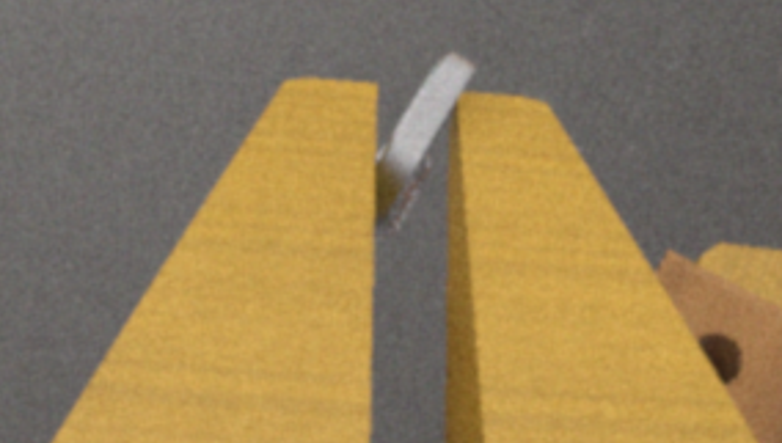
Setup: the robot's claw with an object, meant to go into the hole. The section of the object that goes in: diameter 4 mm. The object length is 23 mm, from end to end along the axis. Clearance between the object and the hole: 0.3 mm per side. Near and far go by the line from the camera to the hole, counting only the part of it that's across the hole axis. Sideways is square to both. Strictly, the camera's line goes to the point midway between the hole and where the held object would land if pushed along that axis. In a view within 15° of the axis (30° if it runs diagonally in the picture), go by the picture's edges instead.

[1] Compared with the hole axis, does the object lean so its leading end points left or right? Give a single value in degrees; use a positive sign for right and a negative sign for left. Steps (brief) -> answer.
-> Leading end at [378, 217]
20 mm back along its center line: [418, 131]
If it were straight, that would be at [379, 117]
The difference has a component of 40.7 px right
At about 14.04 px/mm, that's 40.7 / 14.04 = 2.9 mm
Its back end leans asin(2.9 / 20) = 8° that way, so its leading end points left
So: -8
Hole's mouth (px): [717, 359]
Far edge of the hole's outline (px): [726, 335]
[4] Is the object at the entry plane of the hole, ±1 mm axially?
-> Yes
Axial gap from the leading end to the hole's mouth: 0.4 mm
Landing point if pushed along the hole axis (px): [378, 218]
